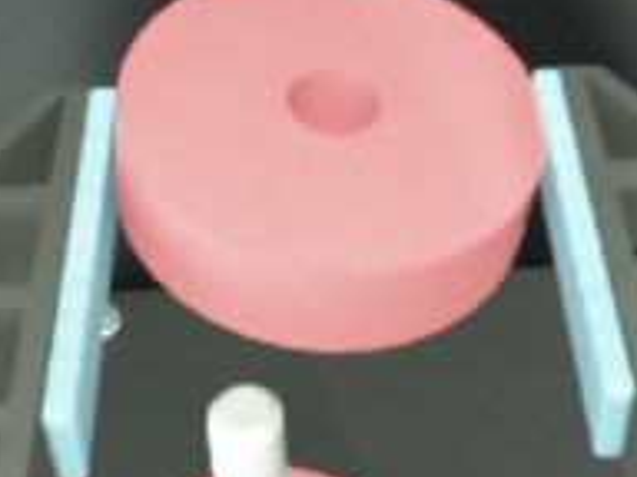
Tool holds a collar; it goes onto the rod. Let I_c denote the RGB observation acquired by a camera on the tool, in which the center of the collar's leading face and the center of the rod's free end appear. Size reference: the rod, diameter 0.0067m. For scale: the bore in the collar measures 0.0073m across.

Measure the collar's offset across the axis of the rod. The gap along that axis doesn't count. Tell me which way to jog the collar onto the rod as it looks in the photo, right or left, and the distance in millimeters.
Left, 7.9 millimeters
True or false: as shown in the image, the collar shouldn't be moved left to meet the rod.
False
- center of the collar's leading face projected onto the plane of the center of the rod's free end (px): (329,370)
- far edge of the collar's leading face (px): (306,42)
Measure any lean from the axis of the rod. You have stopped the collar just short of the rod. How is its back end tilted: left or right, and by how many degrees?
Right, 8°
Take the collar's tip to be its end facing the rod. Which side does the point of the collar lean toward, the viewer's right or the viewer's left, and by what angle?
The viewer's left, 8°
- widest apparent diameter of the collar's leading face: 409 px
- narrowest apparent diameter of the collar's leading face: 306 px
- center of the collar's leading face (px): (321,179)
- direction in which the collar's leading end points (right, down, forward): [-0.12, 0.80, 0.59]
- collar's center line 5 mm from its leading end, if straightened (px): (319,135)
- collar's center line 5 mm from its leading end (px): (328,136)
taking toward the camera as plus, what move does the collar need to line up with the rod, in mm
+3.2 mm
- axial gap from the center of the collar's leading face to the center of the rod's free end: 25.3 mm
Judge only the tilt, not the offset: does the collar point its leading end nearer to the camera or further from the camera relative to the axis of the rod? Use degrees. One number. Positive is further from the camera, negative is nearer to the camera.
1
